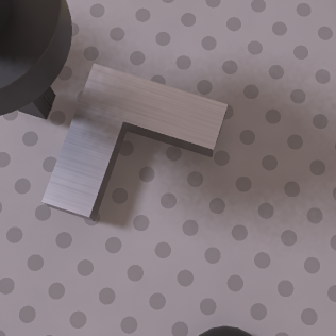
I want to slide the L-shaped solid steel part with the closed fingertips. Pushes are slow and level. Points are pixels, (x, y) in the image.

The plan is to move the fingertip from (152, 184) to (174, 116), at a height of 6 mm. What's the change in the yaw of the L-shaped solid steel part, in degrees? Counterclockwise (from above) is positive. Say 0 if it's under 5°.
20
